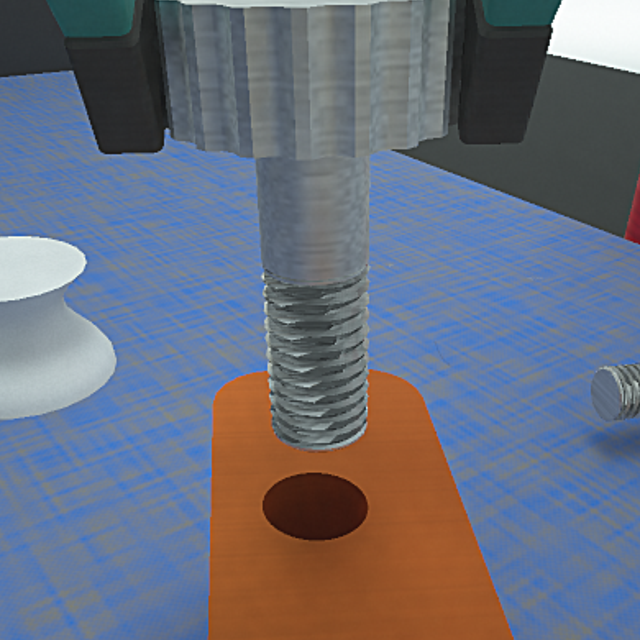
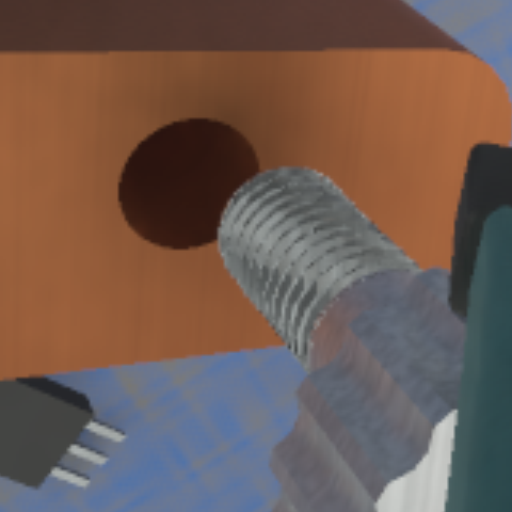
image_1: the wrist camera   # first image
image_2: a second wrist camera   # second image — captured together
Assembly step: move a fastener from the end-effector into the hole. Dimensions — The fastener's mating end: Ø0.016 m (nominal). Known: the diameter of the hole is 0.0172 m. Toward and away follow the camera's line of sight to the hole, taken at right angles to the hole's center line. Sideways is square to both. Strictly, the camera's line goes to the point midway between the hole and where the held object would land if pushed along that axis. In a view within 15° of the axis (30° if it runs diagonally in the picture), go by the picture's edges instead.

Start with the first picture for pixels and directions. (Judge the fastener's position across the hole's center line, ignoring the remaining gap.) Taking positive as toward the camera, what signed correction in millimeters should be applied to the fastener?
+7.9 mm

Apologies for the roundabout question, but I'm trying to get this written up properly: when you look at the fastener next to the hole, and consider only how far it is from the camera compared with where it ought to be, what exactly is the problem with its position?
It's too far from the camera

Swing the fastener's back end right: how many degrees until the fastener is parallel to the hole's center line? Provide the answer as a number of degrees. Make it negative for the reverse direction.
3

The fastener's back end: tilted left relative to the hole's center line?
yes

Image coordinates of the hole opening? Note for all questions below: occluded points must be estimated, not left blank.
(315, 504)

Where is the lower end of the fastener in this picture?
(319, 426)

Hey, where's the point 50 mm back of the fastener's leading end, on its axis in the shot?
(311, 110)

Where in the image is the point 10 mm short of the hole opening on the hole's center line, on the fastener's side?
(317, 454)

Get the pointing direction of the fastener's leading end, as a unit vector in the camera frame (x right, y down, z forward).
[0.02, 0.84, 0.54]

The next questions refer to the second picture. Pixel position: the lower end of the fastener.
(280, 226)

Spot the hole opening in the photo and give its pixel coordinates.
(190, 185)

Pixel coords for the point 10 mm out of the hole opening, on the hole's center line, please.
(216, 221)

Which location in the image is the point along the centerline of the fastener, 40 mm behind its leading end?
(430, 395)

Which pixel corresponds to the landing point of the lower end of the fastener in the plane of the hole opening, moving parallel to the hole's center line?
(252, 190)

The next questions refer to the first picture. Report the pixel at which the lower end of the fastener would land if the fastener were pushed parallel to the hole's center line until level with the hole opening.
(318, 475)

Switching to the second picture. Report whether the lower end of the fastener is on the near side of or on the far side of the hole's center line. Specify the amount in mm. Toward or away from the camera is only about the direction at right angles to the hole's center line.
far side, 5.5 mm

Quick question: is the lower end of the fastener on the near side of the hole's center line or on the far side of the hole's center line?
far side
